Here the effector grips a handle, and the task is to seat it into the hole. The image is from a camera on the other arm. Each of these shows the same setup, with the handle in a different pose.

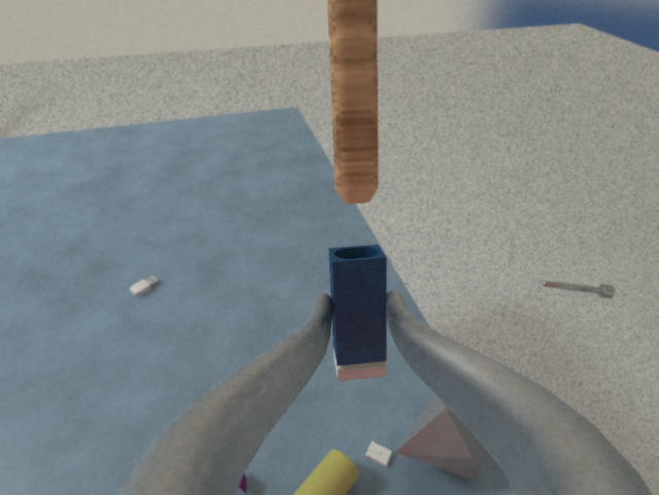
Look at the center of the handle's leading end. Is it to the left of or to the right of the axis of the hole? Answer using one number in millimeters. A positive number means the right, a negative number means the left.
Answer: 0.5
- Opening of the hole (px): [356, 252]
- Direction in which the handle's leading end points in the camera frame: [0.04, 0.94, 0.33]
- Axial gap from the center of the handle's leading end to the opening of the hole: 17.9 mm

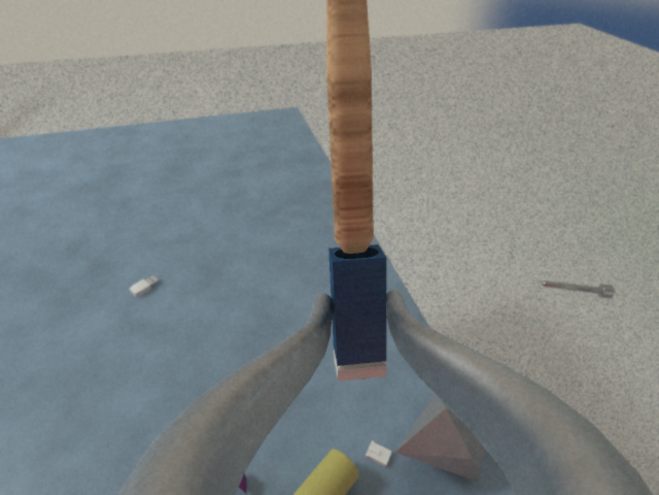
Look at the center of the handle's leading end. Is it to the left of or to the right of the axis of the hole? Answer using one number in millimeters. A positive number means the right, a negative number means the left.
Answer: -0.6
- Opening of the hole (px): [356, 252]
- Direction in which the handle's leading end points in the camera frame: [0.04, 0.93, 0.37]
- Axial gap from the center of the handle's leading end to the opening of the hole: 0.2 mm

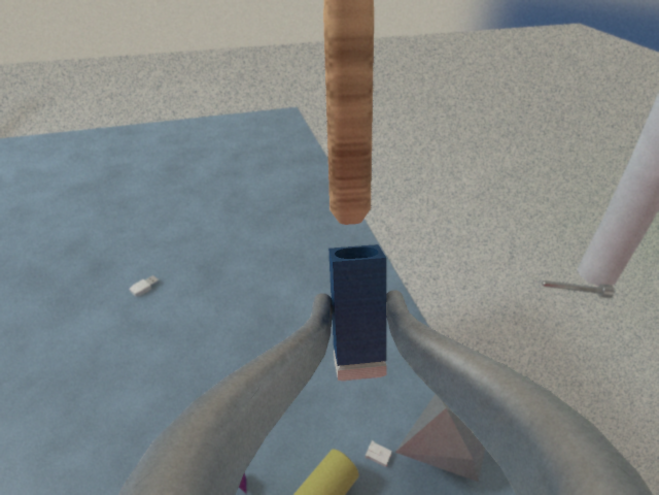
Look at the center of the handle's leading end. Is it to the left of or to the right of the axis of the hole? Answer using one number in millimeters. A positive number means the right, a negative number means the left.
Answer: -1.6
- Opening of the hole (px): [356, 252]
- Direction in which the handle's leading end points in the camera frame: [0.02, 0.87, 0.49]
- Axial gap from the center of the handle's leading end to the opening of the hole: 10.8 mm

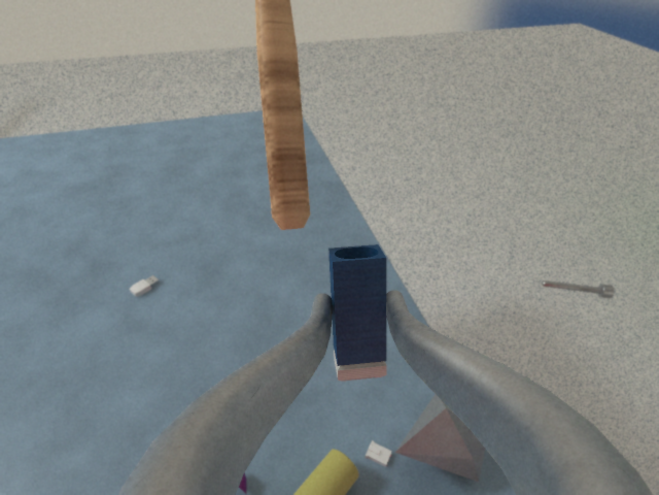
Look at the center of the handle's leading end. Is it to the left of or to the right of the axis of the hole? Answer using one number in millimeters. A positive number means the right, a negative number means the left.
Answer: -19.6
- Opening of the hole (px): [356, 252]
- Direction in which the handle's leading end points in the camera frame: [0.07, 0.99, 0.12]
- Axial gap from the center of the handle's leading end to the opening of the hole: 7.2 mm

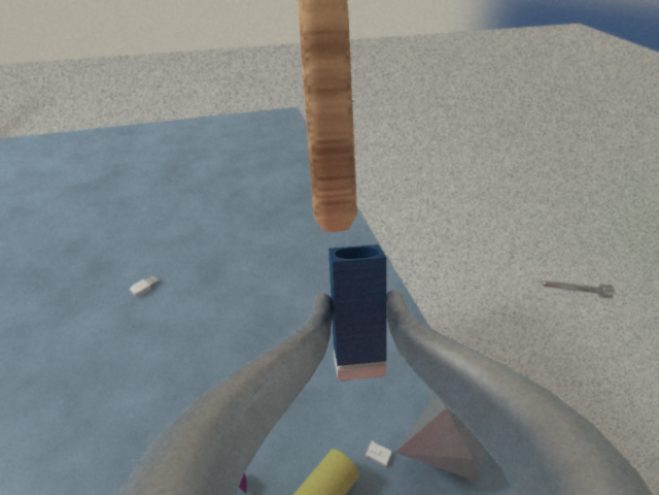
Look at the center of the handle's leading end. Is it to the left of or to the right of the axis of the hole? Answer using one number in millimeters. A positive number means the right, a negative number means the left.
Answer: -5.7
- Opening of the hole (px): [356, 252]
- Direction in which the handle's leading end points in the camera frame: [0.06, 0.95, 0.30]
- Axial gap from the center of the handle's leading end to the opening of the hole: 11.1 mm

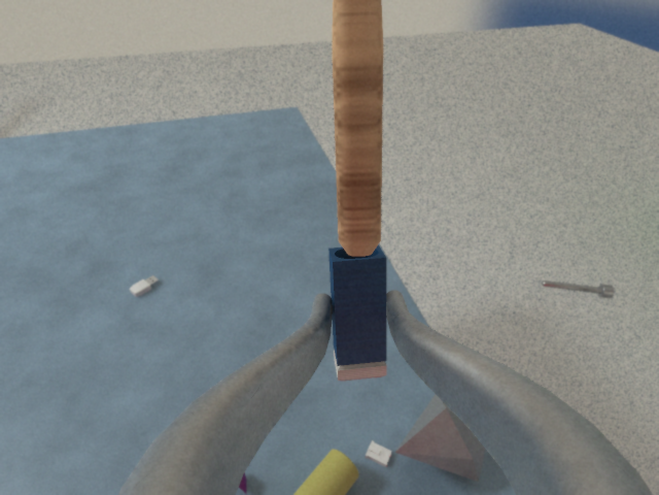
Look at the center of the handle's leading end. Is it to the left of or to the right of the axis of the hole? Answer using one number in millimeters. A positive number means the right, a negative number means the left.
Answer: 1.0
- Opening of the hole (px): [356, 252]
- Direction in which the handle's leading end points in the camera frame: [0.03, 0.90, 0.43]
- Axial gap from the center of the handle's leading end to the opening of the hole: 3.3 mm

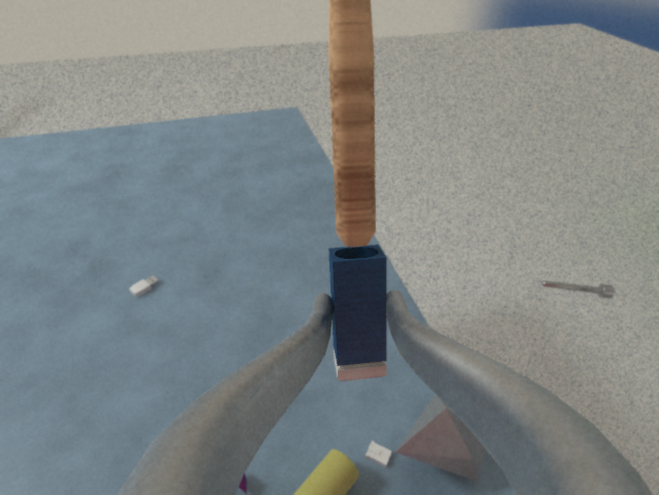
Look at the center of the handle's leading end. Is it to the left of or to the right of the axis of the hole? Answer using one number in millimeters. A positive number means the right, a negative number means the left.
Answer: 0.0
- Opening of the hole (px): [356, 252]
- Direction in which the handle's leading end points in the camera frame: [0.04, 0.94, 0.34]
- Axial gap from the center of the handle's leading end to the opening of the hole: 2.9 mm

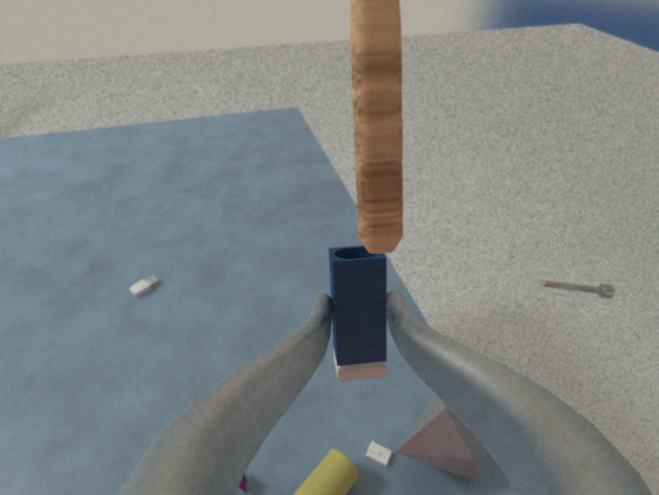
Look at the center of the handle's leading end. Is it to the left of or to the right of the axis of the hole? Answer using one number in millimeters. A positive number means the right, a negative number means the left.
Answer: 7.2
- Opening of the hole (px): [356, 252]
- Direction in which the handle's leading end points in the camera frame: [0.06, 0.95, 0.32]
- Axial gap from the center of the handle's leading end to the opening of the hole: 5.7 mm
